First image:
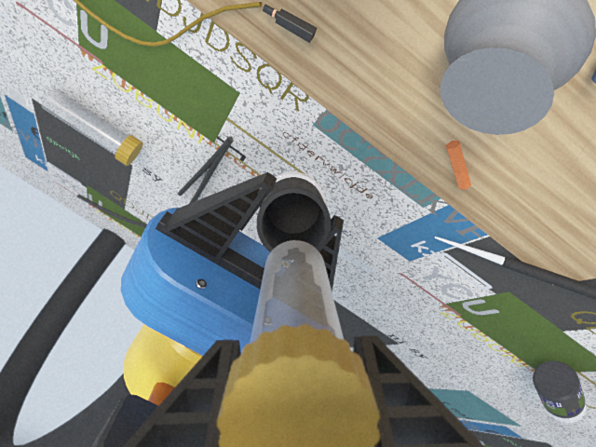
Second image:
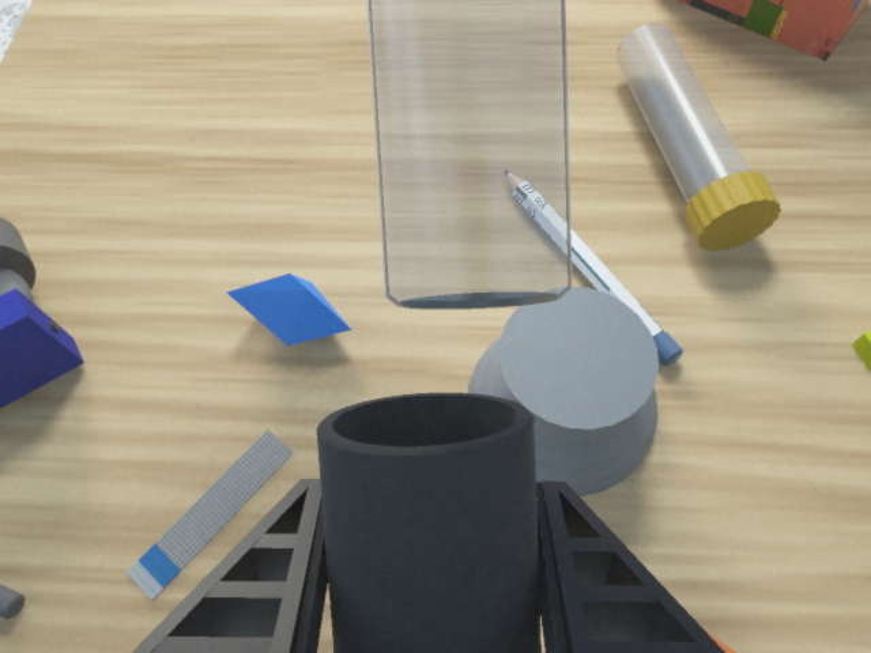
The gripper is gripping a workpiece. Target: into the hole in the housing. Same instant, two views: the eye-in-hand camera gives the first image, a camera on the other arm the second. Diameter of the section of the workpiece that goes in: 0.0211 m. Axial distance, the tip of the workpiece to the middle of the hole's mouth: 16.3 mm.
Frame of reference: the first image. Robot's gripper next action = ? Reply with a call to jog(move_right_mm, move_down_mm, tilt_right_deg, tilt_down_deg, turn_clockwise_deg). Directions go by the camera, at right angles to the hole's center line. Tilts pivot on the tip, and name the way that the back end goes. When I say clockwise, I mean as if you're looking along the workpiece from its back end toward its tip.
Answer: jog(-0.3, -12.5, 0, 0, 0)
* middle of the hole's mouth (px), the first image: (293, 224)
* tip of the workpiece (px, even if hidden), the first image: (294, 268)
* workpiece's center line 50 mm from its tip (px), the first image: (296, 330)
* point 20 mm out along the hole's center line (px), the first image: (294, 236)
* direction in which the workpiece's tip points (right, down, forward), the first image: [-0.01, -0.20, 0.98]
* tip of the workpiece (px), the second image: (478, 299)
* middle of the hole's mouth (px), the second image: (425, 417)
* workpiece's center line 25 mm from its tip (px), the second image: (468, 70)
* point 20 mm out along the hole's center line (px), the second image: (416, 266)
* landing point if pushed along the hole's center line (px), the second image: (484, 438)
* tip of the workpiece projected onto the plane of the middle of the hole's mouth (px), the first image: (294, 256)
